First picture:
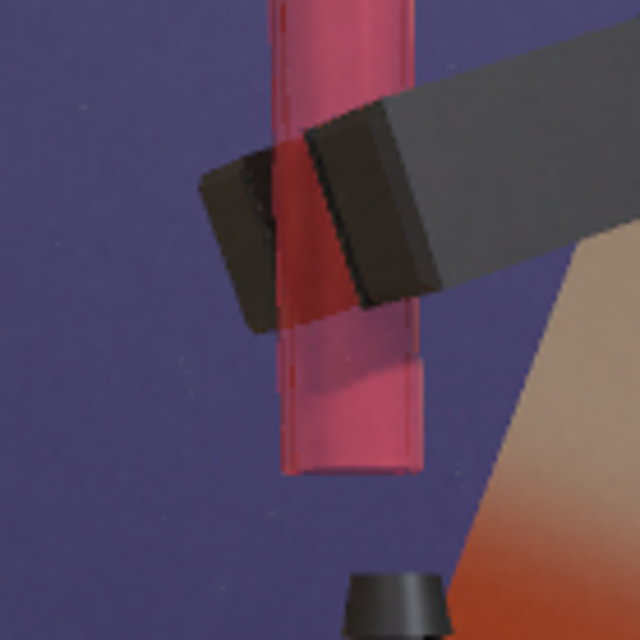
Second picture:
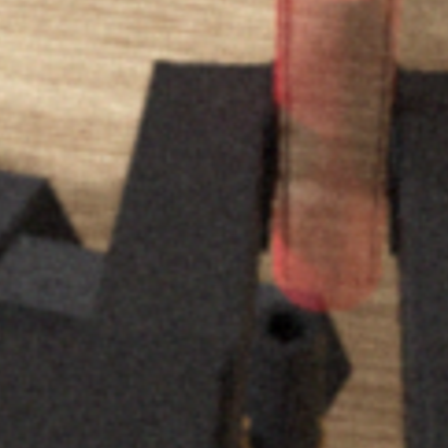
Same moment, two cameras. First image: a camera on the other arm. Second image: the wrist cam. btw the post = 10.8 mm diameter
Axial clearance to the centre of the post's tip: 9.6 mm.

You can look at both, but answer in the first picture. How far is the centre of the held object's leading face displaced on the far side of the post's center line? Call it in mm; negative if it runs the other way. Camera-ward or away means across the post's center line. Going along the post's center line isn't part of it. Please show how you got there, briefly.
The first picture: leading end at (352, 473), post at (395, 573)
The second picture: leading end at (327, 271), post at (285, 326)
Let g be the gap along the axis, d the offset away from the first picture's camera, and s the offset to the right in the first picture
s ≈ -3.8 mm
In the first picture it looks 9.6 mm out along the axis: 1.0 g = 9.6
In the second picture it looks 5.1 mm across the axis (right is positive): 0.89 d - 0.46 s = 5.1
Solving: g = 9.6 mm, d = 3.8 mm
Answer: 3.8
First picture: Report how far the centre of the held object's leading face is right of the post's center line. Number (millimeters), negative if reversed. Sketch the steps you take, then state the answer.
Leading end at (352, 473), post at (395, 573)
Gap along the axis ≈ 9.6 mm
Pushed straight on, it lands at (355, 574)
Its miss has a component of 40.2 px left
Scale that way ≈ 10.54 px/mm
Offset = 40.2 / 10.54 = 3.8 mm
Answer: -3.8
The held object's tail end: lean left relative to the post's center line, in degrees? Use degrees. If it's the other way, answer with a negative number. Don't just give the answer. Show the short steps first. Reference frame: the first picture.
Leading end at (352, 473)
30 mm back along its center line: (345, 149)
If it were straight, that would be at (342, 149)
The difference has a component of 2.6 px right
At about 10.73 px/mm, that's 2.6 / 10.73 = 0.2 mm
Its tail end leans asin(0.2 / 30) = 0° that way
Answer: 0
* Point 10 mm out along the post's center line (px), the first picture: (392, 466)
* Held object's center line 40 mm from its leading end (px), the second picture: (336, 44)
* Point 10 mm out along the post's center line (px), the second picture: (286, 278)
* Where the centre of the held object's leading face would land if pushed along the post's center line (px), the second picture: (325, 316)
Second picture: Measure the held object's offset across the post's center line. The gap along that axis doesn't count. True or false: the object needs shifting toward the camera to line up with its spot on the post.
True
